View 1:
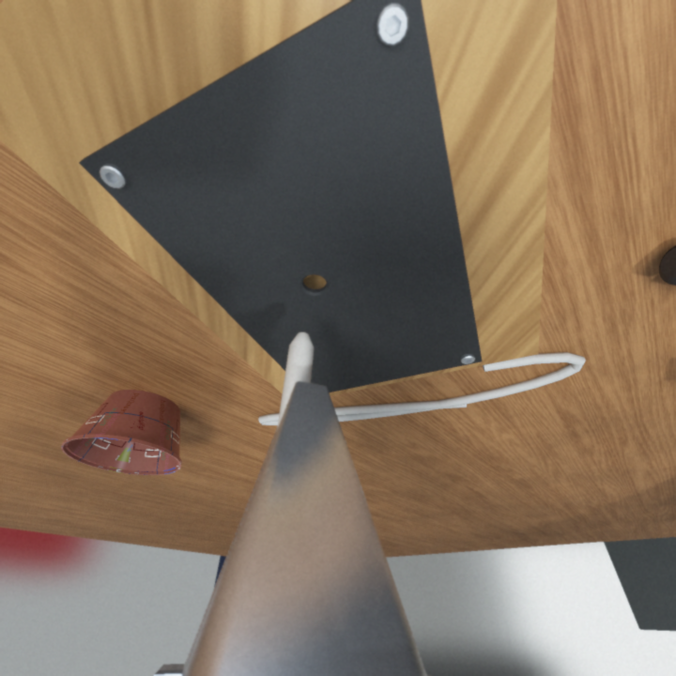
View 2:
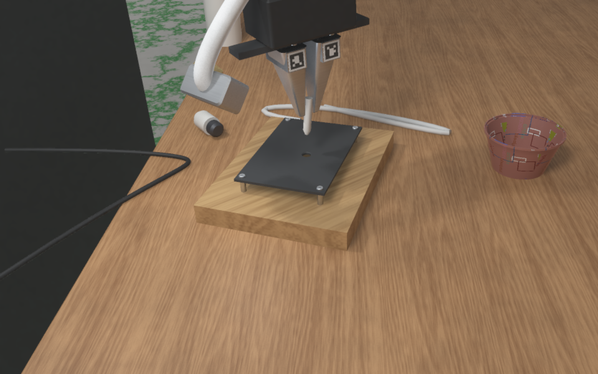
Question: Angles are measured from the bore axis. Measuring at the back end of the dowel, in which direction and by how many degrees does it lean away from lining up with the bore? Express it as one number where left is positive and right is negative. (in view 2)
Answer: -4.9°

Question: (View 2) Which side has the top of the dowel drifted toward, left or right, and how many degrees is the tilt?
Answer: Right, 4.9°

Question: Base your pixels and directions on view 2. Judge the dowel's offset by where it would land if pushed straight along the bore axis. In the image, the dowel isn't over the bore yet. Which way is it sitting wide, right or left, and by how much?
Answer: Right, 0.9 mm

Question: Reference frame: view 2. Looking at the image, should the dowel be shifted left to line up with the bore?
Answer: Yes

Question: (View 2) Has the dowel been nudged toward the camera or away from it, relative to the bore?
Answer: Toward it

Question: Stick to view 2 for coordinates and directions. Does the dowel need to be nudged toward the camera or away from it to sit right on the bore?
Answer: Away from it

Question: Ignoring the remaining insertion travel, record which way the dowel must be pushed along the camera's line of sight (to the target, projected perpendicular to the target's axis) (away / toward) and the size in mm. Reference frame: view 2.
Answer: Away, 1.9 mm

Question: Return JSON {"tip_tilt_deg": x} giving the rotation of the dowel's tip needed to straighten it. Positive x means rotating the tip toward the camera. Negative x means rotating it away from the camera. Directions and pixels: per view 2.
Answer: {"tip_tilt_deg": -2.6}

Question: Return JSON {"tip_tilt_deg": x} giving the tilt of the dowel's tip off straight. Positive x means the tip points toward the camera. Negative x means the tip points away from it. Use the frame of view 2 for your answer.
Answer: {"tip_tilt_deg": 2.6}

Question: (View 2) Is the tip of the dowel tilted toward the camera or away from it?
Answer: toward
